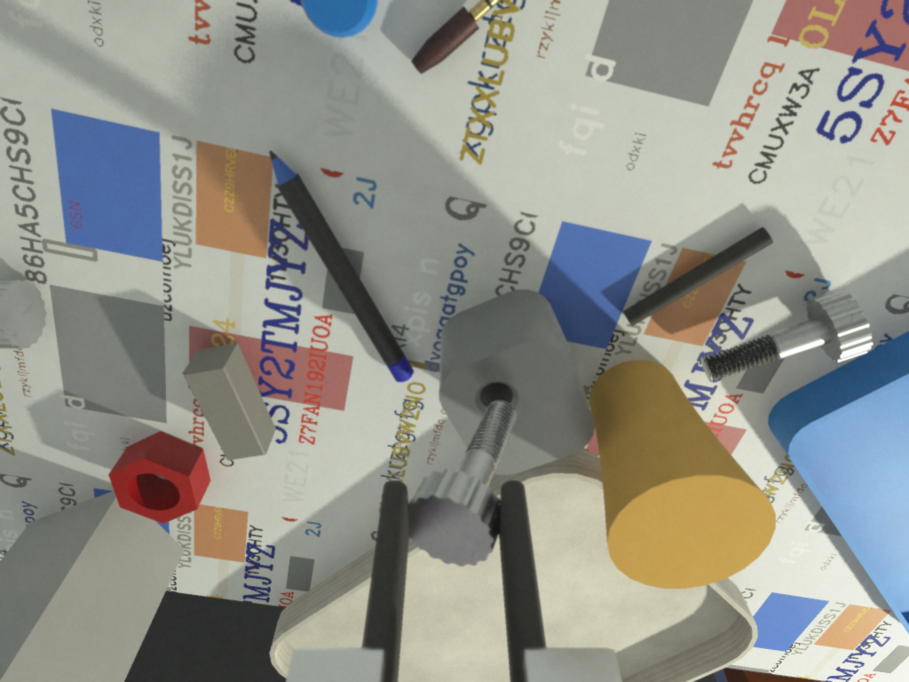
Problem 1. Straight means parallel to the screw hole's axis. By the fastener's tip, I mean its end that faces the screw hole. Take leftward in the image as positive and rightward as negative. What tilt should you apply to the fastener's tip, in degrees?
19°

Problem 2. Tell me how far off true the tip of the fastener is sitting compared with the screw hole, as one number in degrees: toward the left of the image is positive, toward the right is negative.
-19°

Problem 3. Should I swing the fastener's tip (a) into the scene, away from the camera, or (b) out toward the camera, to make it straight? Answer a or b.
b

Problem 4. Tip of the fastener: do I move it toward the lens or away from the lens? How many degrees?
Toward the lens, 3°

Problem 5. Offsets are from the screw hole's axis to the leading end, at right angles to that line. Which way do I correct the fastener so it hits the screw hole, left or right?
left

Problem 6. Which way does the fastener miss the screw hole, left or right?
right

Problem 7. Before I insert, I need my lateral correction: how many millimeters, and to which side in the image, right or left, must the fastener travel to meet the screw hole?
1.3 mm, left
